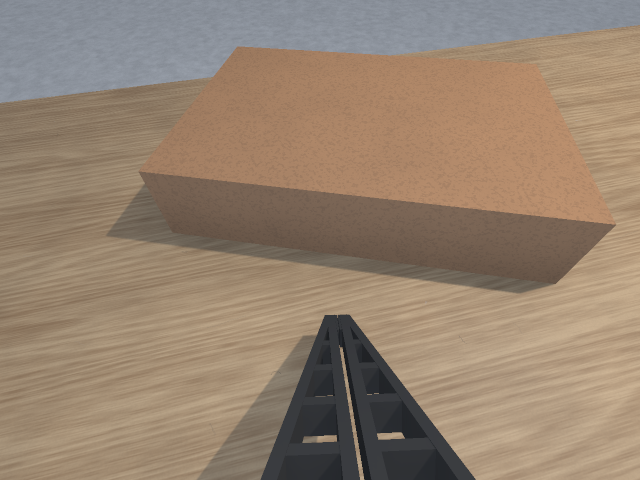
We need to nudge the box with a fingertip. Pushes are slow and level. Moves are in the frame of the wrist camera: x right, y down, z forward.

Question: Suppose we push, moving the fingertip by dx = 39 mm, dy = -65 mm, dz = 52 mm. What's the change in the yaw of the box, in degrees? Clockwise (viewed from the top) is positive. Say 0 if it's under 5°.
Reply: -14

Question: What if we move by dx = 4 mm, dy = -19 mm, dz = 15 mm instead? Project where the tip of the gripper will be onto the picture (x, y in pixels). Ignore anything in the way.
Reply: [342, 277]

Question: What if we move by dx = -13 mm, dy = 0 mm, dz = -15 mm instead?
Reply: [306, 332]

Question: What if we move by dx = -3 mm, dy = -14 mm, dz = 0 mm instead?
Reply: [330, 291]
